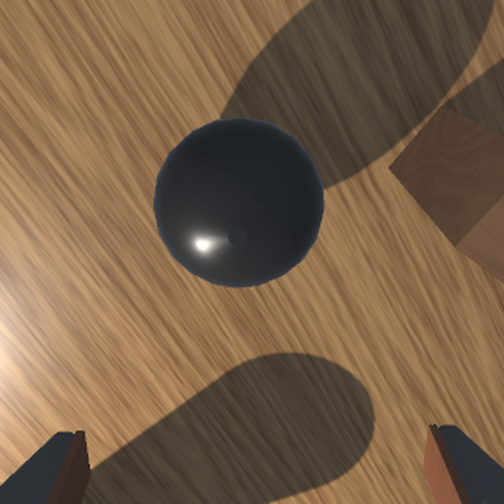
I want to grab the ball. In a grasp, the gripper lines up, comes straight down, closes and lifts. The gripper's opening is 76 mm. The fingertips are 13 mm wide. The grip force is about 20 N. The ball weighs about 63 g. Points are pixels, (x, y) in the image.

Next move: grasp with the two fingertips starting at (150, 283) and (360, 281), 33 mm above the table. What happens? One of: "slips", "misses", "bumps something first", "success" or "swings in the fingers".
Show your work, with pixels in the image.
Way in: clear.
The fingers overlap it by 15 mm from their tips.
They meet a corner or a slope.
That's too steep for friction to hold.
Answer: slips
